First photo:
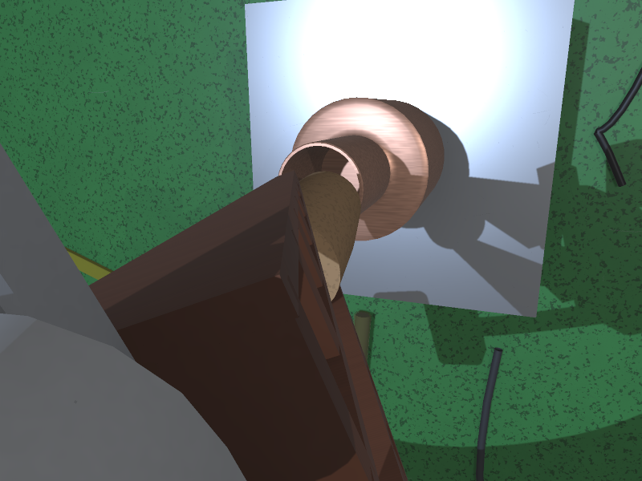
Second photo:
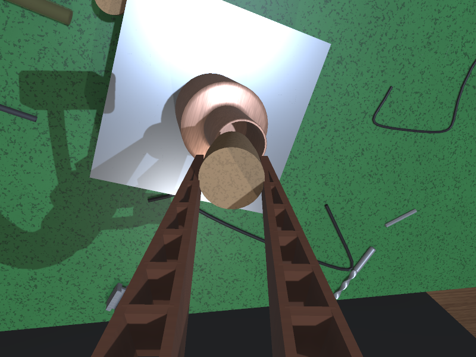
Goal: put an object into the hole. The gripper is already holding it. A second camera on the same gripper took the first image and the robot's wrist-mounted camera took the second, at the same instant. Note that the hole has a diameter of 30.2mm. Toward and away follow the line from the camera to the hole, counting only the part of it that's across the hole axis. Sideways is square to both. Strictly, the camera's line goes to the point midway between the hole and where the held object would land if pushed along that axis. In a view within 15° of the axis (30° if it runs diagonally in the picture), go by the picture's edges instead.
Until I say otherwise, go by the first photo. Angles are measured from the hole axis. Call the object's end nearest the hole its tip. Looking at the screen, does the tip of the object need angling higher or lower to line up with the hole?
Lower

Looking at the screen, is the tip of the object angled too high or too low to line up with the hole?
Too high

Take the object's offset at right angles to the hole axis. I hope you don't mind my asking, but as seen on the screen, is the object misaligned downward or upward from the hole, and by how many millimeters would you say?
Downward, 6.3 mm

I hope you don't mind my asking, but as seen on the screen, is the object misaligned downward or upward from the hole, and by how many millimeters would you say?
Downward, 6.3 mm

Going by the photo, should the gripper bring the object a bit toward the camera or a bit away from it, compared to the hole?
A bit away from the camera, 1.2 mm.

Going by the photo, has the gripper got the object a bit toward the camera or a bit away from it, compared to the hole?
A bit toward the camera, 1.2 mm.
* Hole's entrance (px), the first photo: (318, 188)
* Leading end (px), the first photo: (326, 204)
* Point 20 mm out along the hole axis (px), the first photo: (297, 198)
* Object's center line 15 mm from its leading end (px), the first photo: (315, 221)
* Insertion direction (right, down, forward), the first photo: [0.34, -0.25, 0.91]
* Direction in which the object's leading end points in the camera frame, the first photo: [0.27, -0.44, 0.85]
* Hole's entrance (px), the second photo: (240, 145)
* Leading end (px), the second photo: (232, 151)
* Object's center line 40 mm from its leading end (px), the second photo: (231, 175)
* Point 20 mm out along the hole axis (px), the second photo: (249, 155)
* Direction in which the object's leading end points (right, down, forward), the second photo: [-0.01, -0.36, 0.93]
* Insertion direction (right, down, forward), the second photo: [-0.22, -0.36, 0.91]
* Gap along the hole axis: 2.7 mm
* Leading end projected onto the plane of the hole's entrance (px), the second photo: (231, 150)
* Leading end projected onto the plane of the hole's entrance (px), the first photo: (329, 203)

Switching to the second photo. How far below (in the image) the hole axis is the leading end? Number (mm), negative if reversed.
2.3

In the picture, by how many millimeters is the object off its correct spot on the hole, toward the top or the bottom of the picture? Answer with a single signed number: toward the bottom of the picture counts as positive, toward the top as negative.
+2.3 mm
